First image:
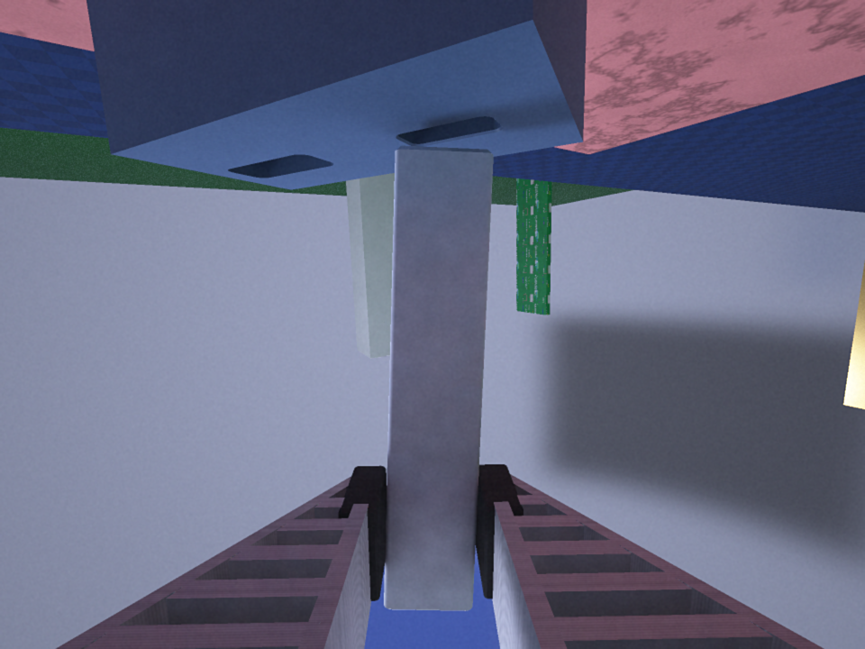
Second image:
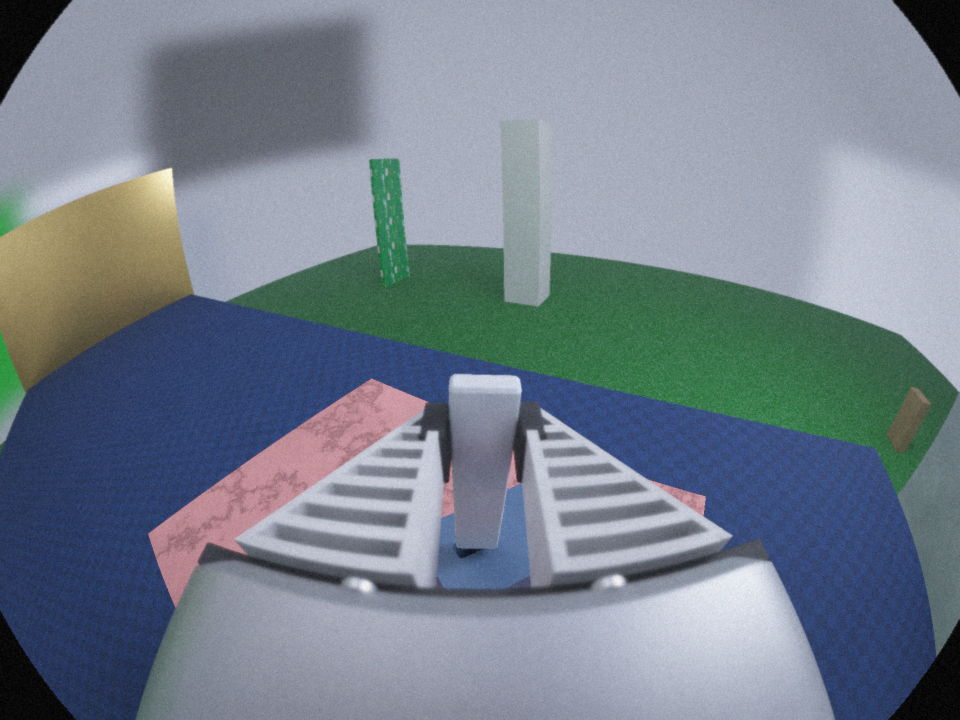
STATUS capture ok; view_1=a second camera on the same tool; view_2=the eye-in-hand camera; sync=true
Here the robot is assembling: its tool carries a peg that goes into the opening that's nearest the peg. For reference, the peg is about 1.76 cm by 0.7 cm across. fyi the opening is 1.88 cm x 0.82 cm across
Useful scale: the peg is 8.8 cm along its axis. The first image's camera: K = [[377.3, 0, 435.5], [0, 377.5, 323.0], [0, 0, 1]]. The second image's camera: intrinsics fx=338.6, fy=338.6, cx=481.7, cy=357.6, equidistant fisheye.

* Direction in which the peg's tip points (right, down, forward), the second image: [-0.04, 0.84, 0.55]
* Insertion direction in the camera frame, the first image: [-0.03, -0.99, -0.16]
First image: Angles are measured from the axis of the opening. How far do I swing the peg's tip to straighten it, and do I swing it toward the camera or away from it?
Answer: 4°, toward the camera
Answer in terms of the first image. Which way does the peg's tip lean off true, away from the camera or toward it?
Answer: Away
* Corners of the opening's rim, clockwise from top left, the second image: [451, 544], [489, 528], [498, 541], [460, 558]
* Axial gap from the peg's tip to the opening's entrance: 4 mm
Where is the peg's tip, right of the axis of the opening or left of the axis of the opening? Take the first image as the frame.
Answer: Left
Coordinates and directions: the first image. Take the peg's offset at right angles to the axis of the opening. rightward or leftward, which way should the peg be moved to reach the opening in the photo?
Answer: rightward
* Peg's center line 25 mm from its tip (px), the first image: [439, 288]
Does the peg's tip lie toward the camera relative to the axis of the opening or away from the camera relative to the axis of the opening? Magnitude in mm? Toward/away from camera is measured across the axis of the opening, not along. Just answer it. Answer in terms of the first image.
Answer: 2 mm toward
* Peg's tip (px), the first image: [444, 152]
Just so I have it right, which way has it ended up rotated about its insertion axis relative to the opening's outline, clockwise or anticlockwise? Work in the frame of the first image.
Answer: Clockwise
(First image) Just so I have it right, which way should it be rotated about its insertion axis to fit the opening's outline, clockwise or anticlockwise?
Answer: Anticlockwise
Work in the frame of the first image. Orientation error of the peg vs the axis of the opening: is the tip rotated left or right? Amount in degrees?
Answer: 4° right
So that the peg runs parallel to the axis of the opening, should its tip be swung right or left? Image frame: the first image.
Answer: Left
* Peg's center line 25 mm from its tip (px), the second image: [478, 514]
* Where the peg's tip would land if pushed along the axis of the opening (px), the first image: [443, 130]
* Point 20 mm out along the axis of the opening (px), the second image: [472, 519]
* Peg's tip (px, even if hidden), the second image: [476, 542]
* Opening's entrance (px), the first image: [448, 133]
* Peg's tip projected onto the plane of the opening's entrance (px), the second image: [477, 546]
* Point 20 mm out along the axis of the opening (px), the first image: [450, 242]
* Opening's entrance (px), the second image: [475, 543]
